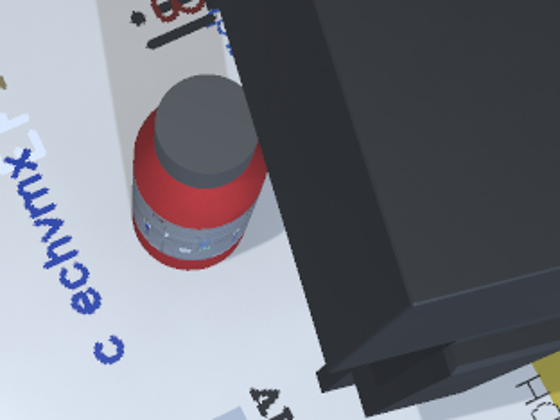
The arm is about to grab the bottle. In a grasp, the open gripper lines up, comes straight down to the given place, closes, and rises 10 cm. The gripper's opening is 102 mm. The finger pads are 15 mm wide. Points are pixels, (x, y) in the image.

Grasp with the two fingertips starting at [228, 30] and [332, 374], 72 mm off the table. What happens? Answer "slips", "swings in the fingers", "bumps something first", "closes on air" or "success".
slips
